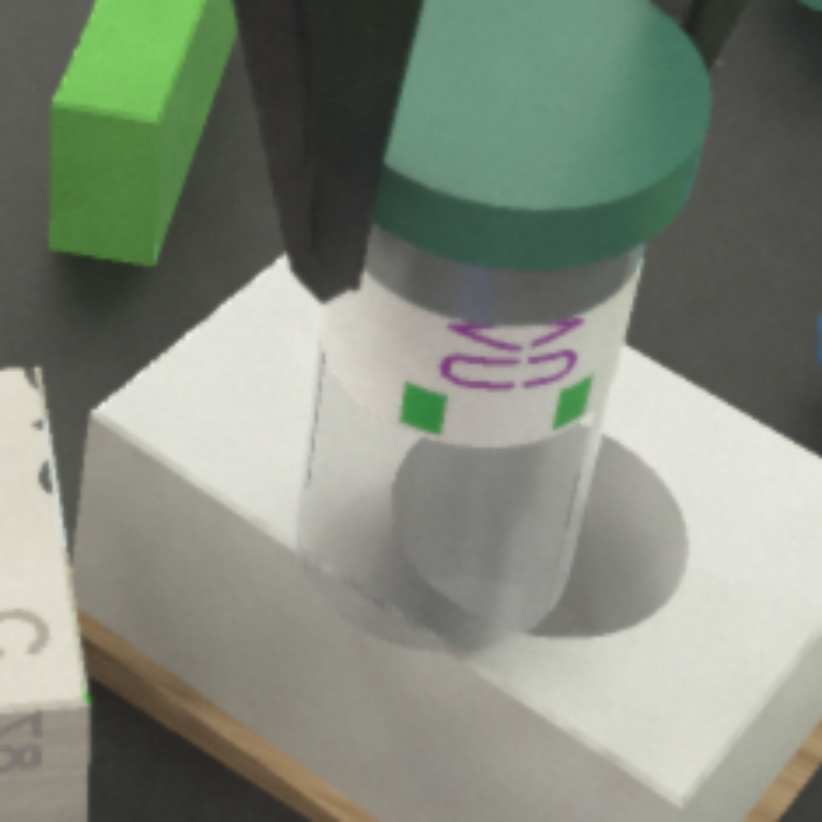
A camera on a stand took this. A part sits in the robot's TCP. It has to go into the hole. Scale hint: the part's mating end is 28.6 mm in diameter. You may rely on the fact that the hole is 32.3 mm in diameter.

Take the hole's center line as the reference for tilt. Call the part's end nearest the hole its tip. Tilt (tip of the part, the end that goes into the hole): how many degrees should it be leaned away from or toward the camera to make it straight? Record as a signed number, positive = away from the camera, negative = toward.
-3.0°

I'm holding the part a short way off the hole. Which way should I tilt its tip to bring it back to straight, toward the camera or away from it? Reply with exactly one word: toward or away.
toward

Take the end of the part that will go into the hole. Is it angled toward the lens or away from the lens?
Away from the lens

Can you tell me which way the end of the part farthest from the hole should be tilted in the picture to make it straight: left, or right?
Right

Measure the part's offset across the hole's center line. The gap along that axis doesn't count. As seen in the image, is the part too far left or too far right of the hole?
Too far left

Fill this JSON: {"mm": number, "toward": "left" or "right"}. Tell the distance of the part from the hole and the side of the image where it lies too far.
{"mm": 10, "toward": "left"}

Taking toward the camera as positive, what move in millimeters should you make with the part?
-11 mm

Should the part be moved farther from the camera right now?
Yes
